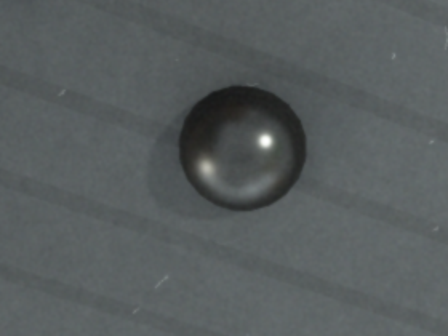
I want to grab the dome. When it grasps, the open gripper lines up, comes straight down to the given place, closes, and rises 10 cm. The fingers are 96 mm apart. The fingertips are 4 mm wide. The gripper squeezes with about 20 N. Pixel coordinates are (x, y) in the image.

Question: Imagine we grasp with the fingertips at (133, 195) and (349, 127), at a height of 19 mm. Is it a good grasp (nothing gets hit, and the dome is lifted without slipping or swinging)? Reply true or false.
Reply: false
